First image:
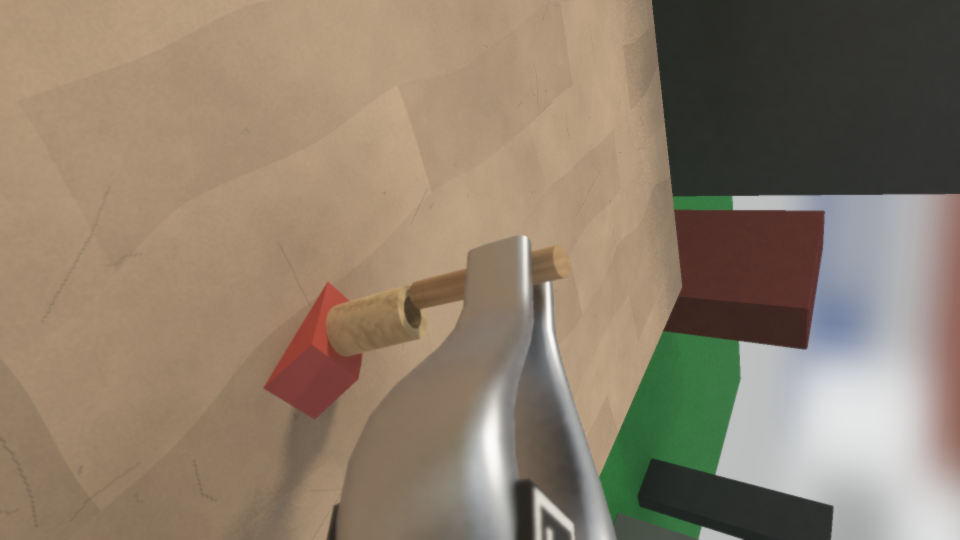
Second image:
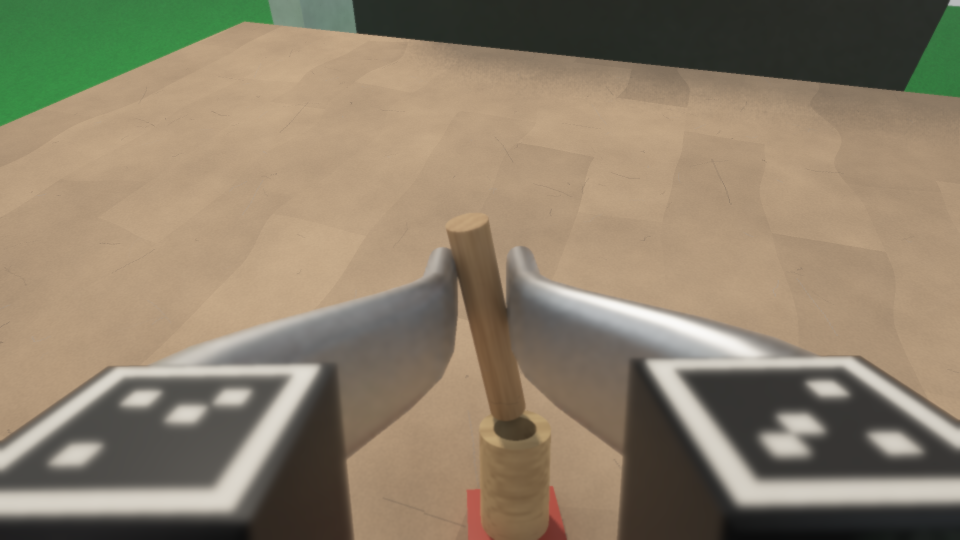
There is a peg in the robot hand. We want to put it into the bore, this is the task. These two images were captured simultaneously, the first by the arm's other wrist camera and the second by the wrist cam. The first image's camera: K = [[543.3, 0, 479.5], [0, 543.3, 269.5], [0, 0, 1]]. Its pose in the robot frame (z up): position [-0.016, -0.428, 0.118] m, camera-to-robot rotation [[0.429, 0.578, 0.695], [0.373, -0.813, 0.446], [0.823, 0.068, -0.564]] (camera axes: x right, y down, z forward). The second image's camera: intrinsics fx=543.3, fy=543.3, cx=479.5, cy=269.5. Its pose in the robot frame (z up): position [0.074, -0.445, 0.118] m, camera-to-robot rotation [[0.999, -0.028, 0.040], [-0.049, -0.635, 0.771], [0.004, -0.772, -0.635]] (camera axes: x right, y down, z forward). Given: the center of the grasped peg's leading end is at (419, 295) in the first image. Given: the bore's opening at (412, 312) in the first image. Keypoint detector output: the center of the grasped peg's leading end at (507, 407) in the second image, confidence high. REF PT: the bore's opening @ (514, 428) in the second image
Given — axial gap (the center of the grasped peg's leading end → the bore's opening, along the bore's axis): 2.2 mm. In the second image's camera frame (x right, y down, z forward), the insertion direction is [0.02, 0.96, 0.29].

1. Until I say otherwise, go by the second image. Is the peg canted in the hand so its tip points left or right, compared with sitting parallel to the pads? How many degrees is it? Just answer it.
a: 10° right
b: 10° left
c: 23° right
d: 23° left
a
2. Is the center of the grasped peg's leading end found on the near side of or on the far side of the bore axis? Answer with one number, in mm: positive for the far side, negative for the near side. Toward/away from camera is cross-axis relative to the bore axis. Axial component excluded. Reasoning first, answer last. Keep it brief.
The second image: tip at (507, 407), bore at (514, 428)
The first image: tip at (419, 295), bore at (412, 312)
Let g be the gap along the axis, d the offset away from the second image's camera, and s the offset to the right in the second image
s ≈ -1.5 mm
In the second image it looks 4.2 mm out along the axis: 0.84 g + 0.54 d = 4.2
In the first image it looks -4.1 mm across the axis (down is positive): -0.7 d + 0.71 s = -4.1
Solving: g = 2.2 mm, d = 4.3 mm
Answer: 4.3
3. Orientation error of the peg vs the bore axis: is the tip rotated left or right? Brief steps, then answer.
Tip at (507, 407)
30 mm back along its center line: (482, 290)
If it were straight, that would be at (507, 275)
The difference has a component of 24.9 px left
At about 5.11 px/mm, that's 24.9 / 5.11 = 4.9 mm
Its back end leans asin(4.9 / 30) = 9° that way, so its tip points right
Answer: Right
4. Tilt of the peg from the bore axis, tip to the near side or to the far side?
Far side
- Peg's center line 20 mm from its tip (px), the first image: (476, 281)
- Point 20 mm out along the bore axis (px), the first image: (479, 294)
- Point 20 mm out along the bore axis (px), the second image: (515, 340)
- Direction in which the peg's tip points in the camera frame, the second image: [0.19, 0.86, 0.47]
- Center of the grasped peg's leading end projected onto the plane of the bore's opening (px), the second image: (507, 416)
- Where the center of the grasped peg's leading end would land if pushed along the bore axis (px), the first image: (412, 296)
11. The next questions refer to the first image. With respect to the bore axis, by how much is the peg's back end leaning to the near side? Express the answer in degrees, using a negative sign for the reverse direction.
15
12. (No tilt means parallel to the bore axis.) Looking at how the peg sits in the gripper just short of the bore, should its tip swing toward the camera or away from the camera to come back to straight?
Its tip should swing 15° toward the camera.
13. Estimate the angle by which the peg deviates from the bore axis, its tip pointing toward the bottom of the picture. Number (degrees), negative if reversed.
-2
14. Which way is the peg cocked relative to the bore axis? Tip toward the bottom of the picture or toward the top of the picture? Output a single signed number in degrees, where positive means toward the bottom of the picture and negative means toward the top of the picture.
-2
